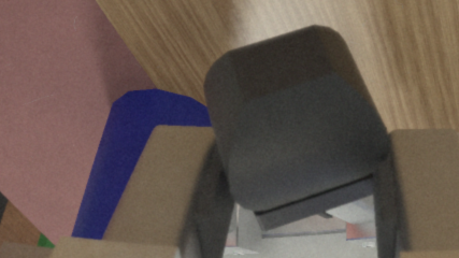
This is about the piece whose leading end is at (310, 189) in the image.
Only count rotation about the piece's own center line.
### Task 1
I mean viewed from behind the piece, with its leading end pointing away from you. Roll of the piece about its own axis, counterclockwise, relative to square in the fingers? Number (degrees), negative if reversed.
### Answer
19.9
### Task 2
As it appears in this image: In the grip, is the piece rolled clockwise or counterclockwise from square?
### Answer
counterclockwise
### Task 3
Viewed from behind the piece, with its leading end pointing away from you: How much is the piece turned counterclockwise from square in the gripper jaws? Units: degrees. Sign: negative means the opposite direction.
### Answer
19.9
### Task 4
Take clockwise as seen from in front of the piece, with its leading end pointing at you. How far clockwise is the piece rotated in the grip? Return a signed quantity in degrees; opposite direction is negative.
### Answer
19.9
